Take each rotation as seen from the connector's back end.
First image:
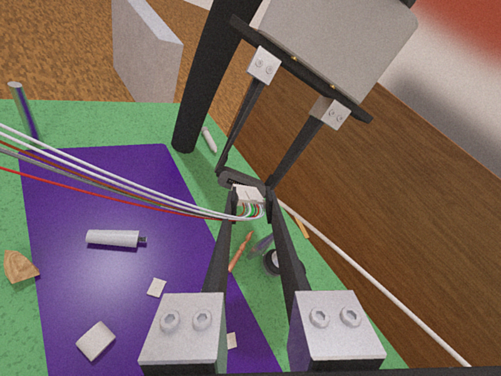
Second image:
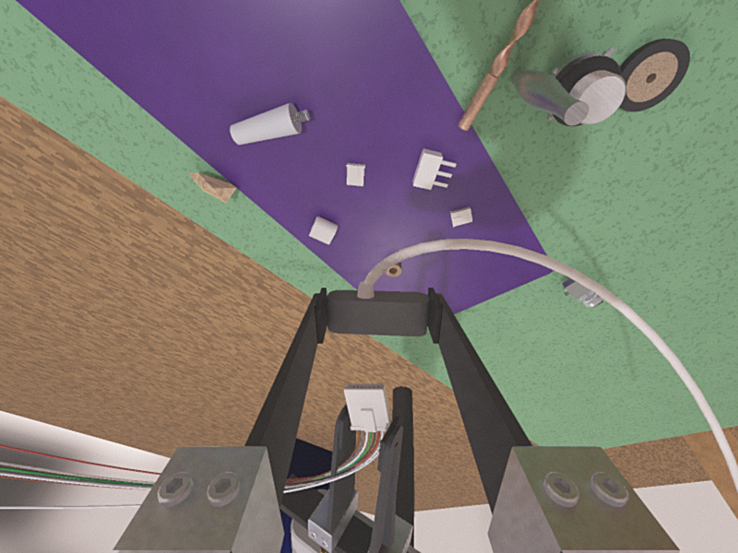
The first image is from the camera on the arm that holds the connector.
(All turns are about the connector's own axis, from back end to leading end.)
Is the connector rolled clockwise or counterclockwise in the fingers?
clockwise
